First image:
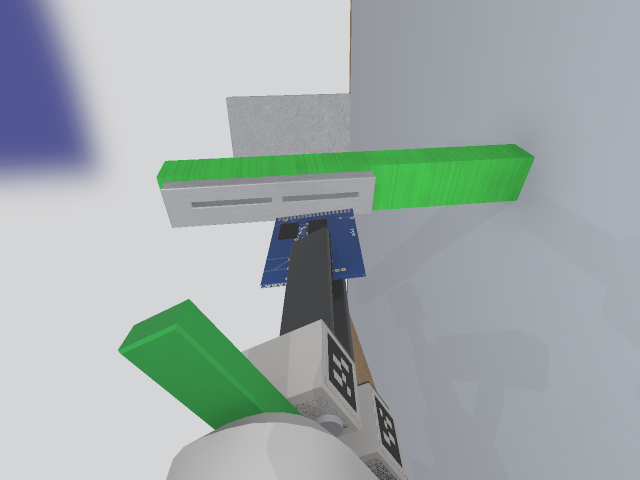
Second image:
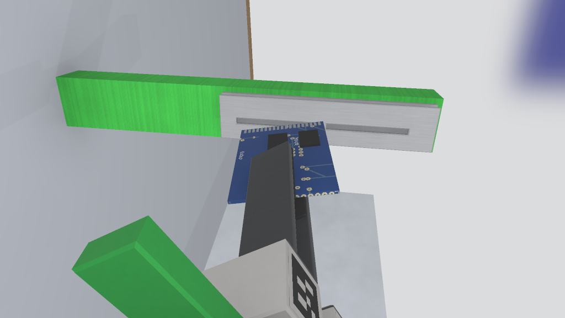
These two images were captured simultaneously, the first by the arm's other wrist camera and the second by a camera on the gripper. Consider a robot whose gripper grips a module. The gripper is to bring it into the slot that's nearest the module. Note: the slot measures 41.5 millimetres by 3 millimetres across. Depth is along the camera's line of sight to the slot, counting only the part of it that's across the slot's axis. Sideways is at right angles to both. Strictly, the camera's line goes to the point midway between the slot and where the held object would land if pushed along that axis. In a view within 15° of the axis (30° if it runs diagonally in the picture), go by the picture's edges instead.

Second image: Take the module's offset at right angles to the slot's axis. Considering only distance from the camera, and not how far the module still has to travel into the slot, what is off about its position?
It is too close to the camera

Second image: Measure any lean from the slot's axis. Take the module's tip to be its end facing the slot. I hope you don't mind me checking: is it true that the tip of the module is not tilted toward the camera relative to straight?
No

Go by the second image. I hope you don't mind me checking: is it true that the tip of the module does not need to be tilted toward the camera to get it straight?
Yes

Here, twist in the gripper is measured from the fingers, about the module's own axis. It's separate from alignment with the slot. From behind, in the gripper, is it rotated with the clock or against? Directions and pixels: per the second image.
with

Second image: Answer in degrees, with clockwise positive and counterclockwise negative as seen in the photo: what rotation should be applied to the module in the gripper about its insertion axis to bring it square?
-21°

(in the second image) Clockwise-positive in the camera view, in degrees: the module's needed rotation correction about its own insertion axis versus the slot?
8°

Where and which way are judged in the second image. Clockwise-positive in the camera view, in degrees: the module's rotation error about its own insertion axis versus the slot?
-8°

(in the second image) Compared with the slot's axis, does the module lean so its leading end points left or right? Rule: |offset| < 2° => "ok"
left

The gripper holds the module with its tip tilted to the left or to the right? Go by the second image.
The tip is tilted to the left.
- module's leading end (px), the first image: (314, 214)
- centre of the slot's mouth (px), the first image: (321, 197)
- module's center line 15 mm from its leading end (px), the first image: (314, 228)
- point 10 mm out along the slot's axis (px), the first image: (324, 207)
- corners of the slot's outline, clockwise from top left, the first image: (283, 197), (358, 192), (358, 197), (283, 202)
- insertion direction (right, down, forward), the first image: [-0.14, -0.60, 0.79]
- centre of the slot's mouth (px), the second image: (274, 123)
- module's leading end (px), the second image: (282, 126)
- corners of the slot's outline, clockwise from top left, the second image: (236, 118), (314, 123), (314, 128), (236, 123)
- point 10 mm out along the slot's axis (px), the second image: (272, 129)
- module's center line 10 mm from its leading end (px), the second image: (282, 136)
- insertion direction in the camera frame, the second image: [0.13, -0.40, 0.91]
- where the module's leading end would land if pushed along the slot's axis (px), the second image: (285, 119)
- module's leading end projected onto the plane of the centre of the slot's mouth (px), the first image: (311, 202)

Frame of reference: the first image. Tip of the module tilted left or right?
Right

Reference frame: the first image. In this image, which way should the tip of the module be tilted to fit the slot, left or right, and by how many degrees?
Left, 6 degrees
